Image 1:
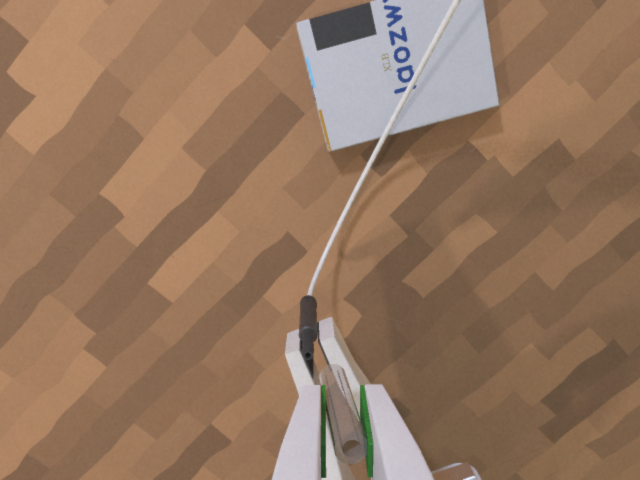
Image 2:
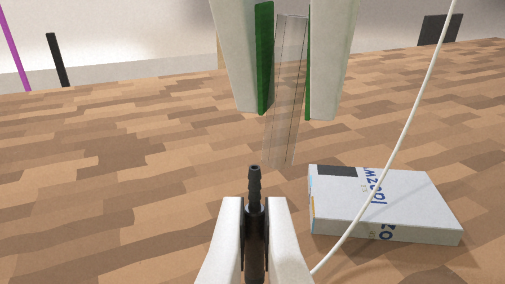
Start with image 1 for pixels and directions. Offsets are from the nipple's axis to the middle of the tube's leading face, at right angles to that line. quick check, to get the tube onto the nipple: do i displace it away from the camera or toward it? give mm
toward the camera, 4.9 mm
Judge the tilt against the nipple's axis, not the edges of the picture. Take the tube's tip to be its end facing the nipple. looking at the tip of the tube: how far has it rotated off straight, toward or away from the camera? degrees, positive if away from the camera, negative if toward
+2.5°
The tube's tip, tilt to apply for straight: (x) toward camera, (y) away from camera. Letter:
x
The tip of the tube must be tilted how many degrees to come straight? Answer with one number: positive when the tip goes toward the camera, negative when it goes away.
+2.5°
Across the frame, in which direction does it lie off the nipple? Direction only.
right
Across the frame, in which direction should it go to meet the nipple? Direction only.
left
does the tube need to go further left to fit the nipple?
yes
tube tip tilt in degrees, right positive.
-4.4
